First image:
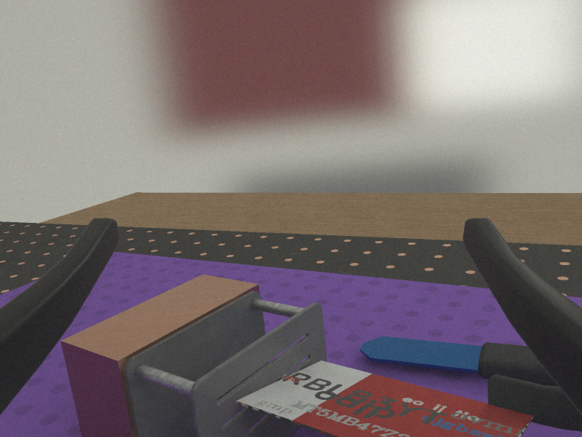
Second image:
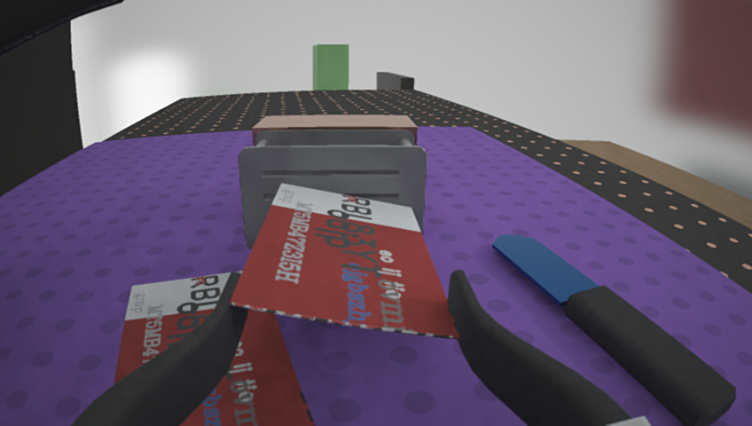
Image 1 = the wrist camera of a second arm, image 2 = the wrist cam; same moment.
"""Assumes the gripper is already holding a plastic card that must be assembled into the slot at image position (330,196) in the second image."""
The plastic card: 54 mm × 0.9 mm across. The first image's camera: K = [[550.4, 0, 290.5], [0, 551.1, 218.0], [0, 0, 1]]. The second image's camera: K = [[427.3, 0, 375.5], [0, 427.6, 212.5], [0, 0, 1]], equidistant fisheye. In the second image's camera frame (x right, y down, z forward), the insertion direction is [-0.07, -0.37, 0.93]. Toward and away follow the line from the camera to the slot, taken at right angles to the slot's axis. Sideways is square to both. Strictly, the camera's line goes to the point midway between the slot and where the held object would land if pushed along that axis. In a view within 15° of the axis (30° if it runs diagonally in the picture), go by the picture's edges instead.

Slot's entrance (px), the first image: [271, 388]
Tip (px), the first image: [282, 379]
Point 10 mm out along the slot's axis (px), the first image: [292, 395]
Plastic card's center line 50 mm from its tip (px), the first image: [400, 414]
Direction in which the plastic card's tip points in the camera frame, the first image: [-0.80, -0.06, 0.59]
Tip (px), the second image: [346, 196]
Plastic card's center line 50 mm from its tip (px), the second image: [347, 252]
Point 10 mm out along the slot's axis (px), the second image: [329, 205]
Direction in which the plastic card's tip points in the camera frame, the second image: [-0.07, -0.37, 0.93]
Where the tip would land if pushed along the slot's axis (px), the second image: [346, 195]
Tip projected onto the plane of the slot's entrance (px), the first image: [281, 379]

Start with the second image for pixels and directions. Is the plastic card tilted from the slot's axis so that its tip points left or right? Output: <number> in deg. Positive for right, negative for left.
0

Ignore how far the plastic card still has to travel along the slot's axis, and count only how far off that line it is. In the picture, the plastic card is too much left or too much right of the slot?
Too much right

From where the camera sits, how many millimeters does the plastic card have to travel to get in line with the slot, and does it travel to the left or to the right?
7 mm, to the left

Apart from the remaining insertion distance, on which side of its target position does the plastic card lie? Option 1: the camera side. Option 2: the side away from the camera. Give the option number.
1

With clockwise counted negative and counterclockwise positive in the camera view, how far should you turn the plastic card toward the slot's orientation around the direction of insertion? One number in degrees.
+12°

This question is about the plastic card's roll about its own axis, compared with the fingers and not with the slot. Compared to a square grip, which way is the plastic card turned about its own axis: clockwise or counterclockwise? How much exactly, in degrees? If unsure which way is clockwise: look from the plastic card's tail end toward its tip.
Clockwise, 12°

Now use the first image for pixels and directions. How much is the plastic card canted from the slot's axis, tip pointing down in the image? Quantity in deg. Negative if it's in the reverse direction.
0
